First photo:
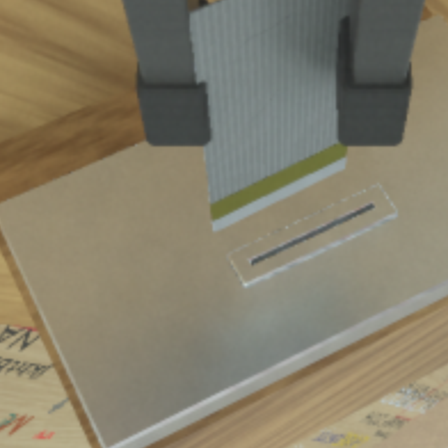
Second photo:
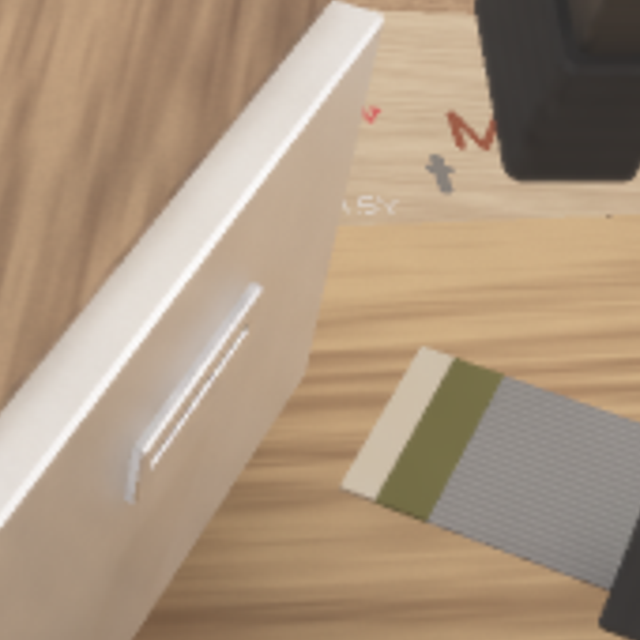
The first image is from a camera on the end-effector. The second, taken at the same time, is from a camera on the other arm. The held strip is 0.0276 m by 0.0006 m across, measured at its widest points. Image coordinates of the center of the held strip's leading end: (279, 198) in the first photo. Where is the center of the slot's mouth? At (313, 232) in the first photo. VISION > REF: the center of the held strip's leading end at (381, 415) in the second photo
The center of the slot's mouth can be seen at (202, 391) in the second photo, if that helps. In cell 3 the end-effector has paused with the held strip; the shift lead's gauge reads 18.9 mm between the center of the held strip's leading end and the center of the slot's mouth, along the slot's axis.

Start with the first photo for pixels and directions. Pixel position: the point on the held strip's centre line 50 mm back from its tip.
(280, 20)
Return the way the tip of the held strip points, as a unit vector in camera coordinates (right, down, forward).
[0.00, 0.47, 0.88]
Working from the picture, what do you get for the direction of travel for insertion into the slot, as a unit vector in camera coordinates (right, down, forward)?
[0.00, 0.47, 0.88]
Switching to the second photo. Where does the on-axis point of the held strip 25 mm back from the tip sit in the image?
(600, 494)
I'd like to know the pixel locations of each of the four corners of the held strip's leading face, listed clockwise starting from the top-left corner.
(419, 348), (419, 352), (340, 486), (341, 483)
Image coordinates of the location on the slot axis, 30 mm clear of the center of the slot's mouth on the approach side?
(456, 486)
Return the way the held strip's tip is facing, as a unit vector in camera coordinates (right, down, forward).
[-0.86, -0.34, 0.37]
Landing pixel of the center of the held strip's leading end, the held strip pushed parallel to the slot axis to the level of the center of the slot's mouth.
(226, 358)
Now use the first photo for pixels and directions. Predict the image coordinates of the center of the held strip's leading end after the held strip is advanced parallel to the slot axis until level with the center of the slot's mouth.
(279, 246)
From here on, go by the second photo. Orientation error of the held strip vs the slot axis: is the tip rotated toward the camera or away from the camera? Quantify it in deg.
0°
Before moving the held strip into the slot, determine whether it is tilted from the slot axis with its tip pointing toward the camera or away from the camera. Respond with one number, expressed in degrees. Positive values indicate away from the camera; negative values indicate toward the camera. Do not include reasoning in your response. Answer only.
0
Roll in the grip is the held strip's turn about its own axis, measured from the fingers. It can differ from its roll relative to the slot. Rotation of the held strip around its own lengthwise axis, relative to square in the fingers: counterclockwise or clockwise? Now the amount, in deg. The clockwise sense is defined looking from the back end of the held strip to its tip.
counterclockwise, 30°
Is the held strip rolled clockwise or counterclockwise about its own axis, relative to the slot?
counterclockwise
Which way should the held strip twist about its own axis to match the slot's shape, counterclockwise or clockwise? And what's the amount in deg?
clockwise, 2°
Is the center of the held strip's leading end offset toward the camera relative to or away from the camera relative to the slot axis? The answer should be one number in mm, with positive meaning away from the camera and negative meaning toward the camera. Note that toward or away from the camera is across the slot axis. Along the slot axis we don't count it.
6
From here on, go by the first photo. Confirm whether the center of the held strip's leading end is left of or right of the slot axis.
left
